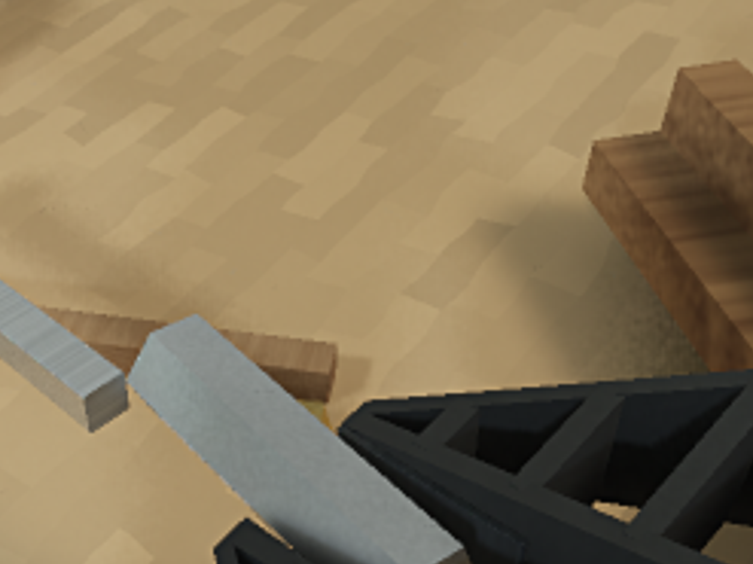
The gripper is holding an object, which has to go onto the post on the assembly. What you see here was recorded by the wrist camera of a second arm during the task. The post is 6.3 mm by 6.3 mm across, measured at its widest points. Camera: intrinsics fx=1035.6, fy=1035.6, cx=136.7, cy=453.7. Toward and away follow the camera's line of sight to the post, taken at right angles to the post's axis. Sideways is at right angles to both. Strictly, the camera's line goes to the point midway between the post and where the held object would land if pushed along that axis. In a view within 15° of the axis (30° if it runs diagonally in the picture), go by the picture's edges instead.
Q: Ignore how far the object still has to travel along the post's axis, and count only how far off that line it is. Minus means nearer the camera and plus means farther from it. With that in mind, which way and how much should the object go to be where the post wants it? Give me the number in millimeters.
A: -4.0 mm

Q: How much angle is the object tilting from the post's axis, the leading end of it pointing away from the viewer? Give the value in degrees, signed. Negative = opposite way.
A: 1

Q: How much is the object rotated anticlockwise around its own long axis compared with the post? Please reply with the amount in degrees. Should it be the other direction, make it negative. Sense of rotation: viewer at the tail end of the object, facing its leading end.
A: -7

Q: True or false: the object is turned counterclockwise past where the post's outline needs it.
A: False
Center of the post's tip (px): [107, 403]
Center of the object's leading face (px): [170, 359]
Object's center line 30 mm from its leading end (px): [333, 512]
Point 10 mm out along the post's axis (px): [160, 445]
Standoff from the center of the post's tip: 0.8 mm
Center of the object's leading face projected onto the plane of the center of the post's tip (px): [166, 356]
